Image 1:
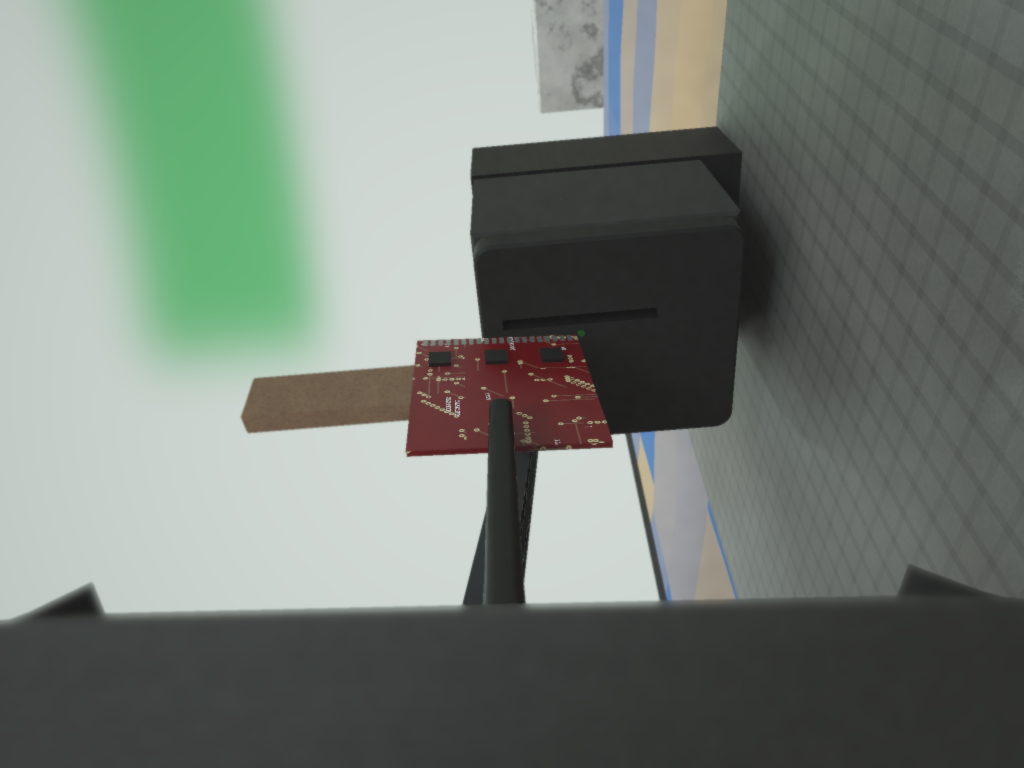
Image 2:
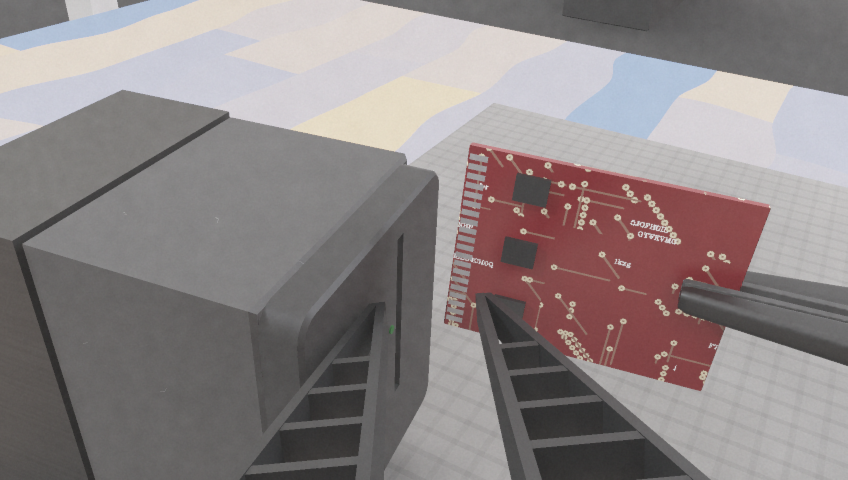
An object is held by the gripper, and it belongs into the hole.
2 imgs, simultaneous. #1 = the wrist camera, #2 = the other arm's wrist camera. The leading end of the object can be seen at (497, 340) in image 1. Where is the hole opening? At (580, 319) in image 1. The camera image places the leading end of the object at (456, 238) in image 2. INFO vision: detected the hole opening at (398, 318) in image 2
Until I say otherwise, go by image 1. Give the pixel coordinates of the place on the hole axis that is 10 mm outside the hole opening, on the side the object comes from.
(584, 336)
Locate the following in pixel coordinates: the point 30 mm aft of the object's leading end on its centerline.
(503, 392)
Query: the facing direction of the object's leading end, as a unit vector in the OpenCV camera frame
[-0.07, -0.45, 0.89]
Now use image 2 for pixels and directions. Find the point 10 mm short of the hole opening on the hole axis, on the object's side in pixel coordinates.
(439, 329)
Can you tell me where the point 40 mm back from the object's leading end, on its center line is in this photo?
(652, 285)
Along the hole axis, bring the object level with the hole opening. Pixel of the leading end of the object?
(404, 225)
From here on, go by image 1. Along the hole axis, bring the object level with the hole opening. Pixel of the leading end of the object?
(496, 319)
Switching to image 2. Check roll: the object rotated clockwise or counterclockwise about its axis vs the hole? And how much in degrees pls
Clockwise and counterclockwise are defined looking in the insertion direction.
clockwise, 4°
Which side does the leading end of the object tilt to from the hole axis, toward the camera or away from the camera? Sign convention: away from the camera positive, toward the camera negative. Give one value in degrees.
-5
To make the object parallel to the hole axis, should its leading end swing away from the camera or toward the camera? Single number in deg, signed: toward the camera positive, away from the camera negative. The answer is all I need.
-5
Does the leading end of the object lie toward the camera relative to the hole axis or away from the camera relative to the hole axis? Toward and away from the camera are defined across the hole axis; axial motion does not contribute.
toward
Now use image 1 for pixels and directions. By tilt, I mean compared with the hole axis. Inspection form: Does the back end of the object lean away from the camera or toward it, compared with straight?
The back end leans 4° toward the camera.
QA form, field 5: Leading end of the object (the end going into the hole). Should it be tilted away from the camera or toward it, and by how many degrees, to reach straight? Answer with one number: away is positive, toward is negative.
-4°
